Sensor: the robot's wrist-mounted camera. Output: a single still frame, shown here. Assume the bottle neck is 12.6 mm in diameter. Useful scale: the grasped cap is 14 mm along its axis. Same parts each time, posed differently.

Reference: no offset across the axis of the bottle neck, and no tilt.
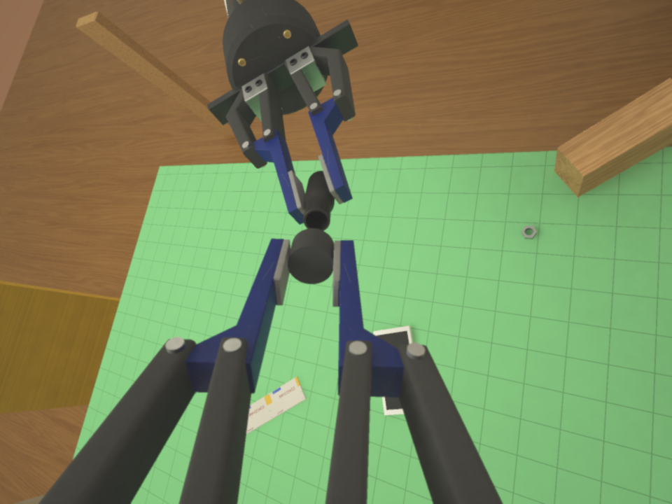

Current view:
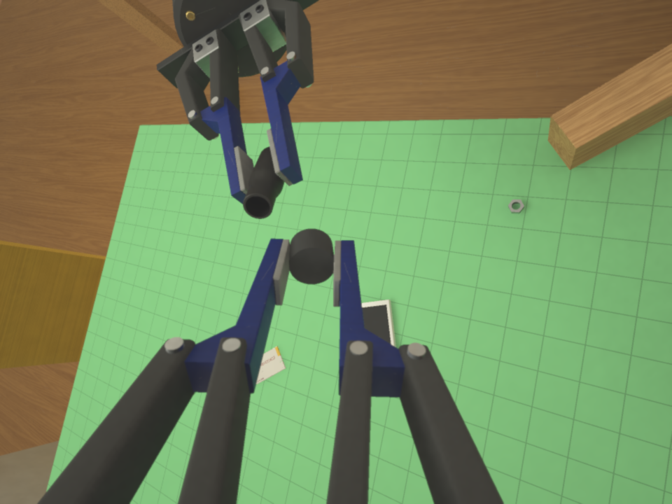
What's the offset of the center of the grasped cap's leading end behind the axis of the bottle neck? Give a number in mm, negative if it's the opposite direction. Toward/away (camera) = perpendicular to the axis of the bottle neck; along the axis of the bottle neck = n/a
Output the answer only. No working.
4.9
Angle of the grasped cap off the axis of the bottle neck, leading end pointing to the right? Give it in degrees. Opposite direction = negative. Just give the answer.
-5.3
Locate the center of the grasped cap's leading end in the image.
(311, 246)
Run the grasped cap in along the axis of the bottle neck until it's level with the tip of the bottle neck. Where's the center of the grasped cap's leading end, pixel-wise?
(313, 230)
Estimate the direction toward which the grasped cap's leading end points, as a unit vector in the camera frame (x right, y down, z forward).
[-0.08, -0.57, 0.82]
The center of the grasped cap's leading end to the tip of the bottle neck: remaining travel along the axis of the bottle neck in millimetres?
11.4 mm

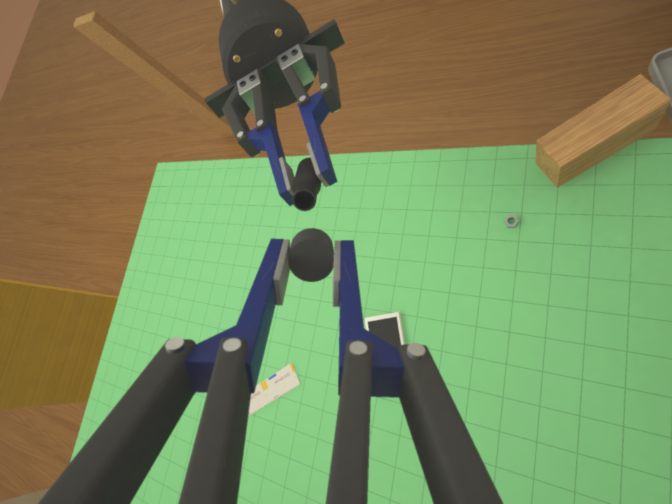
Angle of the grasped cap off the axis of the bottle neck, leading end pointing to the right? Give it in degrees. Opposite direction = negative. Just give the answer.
-1.2
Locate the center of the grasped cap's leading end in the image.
(312, 248)
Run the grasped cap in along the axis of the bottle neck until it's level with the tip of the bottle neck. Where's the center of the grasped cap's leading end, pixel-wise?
(317, 201)
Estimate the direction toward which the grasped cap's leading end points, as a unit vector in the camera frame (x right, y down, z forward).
[-0.04, -0.36, 0.93]
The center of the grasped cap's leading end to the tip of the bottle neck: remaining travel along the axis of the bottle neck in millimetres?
45.3 mm

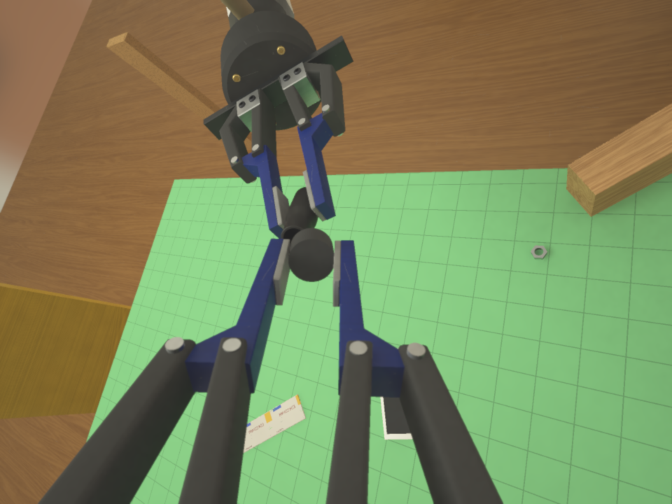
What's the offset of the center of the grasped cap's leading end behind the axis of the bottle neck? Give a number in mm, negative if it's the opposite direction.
-5.4
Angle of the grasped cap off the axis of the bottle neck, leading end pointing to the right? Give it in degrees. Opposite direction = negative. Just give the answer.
-4.4
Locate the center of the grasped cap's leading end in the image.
(311, 248)
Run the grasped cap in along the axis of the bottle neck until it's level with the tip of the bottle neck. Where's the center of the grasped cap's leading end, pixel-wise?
(315, 233)
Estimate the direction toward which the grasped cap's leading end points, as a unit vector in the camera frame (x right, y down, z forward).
[-0.06, -0.36, 0.93]
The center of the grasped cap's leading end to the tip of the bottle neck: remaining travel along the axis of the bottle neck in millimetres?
12.7 mm

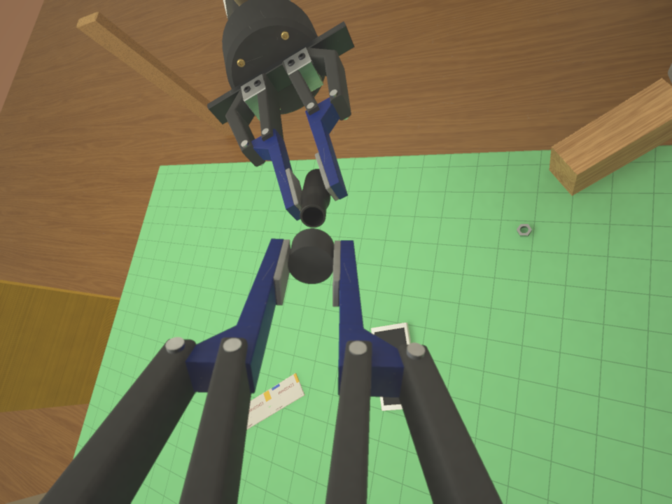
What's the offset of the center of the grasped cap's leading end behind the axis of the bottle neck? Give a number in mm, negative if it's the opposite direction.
-1.4
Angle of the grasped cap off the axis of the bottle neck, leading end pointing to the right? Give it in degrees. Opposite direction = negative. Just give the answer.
-0.5
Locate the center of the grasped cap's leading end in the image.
(313, 246)
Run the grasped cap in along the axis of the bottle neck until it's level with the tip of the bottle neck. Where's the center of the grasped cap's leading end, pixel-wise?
(317, 214)
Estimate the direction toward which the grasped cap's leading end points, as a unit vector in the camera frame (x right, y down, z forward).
[0.01, -0.54, 0.84]
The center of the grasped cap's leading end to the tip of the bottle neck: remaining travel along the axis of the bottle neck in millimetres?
29.0 mm

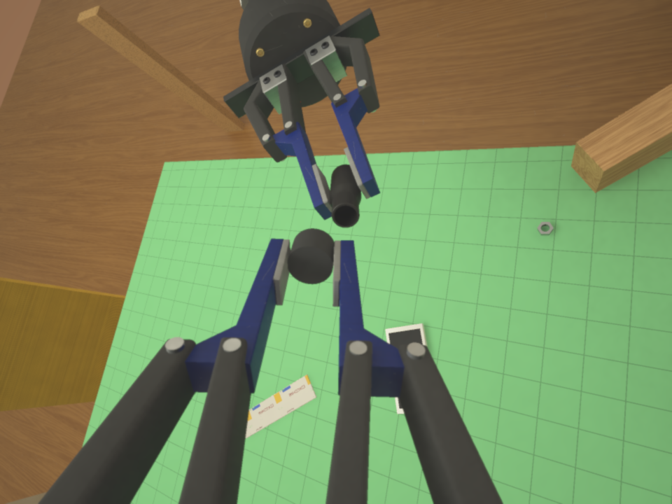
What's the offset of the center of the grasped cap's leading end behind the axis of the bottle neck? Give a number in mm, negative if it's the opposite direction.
5.8
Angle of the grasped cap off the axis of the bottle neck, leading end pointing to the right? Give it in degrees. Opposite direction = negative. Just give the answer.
2.9
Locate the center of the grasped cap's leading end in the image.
(314, 246)
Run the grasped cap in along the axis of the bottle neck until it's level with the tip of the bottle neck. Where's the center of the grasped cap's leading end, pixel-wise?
(317, 225)
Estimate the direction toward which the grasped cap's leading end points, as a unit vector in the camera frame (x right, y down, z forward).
[0.07, -0.54, 0.84]
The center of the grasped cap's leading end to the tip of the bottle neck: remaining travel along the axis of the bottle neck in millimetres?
18.1 mm

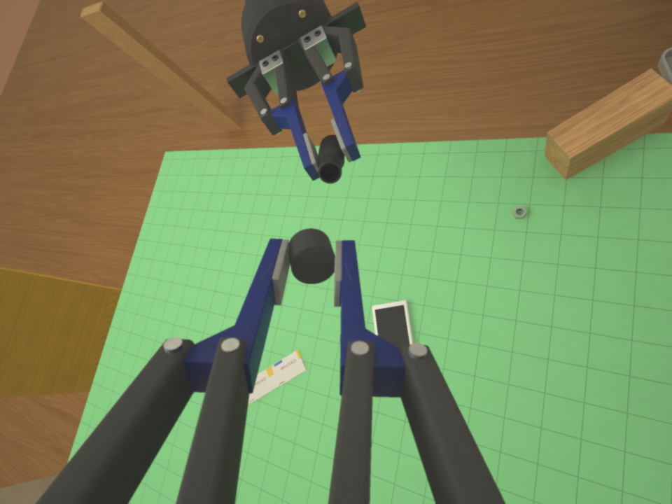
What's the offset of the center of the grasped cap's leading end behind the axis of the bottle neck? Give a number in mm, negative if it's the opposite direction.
10.9
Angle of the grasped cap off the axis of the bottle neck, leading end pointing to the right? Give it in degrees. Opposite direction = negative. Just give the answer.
-12.0
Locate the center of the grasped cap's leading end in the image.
(309, 246)
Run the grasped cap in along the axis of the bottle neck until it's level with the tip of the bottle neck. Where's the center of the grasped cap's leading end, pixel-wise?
(317, 190)
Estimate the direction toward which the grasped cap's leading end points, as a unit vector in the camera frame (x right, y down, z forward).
[-0.19, -0.55, 0.81]
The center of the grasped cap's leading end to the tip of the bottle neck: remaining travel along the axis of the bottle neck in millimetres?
58.0 mm

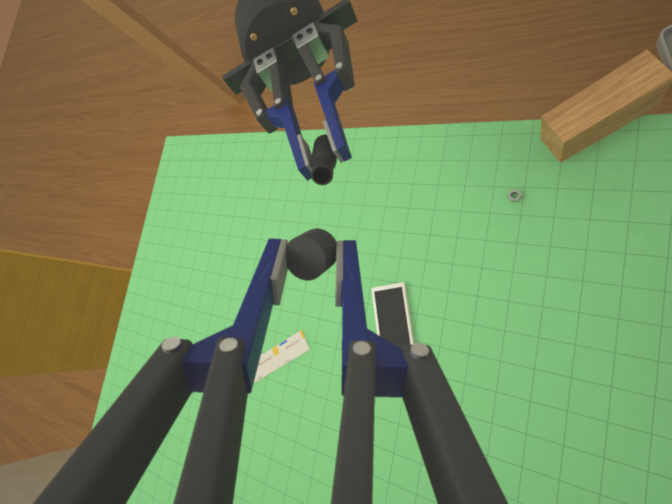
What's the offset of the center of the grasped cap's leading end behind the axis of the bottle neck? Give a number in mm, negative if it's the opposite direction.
0.3
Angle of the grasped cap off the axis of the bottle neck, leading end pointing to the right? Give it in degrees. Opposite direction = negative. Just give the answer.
22.5
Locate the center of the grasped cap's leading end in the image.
(319, 248)
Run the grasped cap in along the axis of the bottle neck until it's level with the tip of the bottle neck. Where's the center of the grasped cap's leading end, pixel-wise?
(326, 176)
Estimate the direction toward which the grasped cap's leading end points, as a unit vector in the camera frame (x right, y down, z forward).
[0.37, -0.28, 0.89]
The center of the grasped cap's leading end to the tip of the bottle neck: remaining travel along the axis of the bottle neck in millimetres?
69.4 mm
